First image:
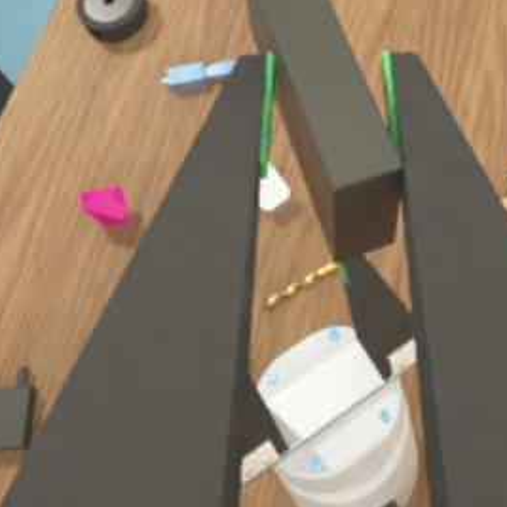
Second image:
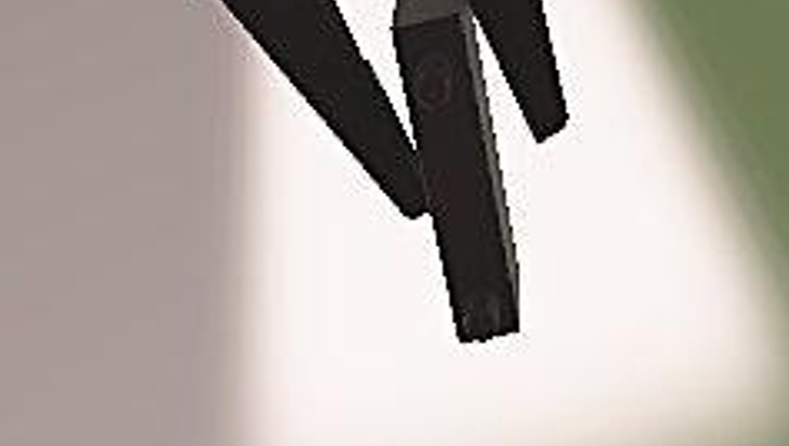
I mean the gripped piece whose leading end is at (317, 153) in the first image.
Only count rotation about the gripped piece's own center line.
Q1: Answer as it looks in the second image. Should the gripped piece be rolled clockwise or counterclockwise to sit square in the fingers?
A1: counterclockwise
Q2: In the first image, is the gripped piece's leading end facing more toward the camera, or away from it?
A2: away
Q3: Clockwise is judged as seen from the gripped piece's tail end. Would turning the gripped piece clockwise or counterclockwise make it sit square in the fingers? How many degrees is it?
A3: clockwise, 19°
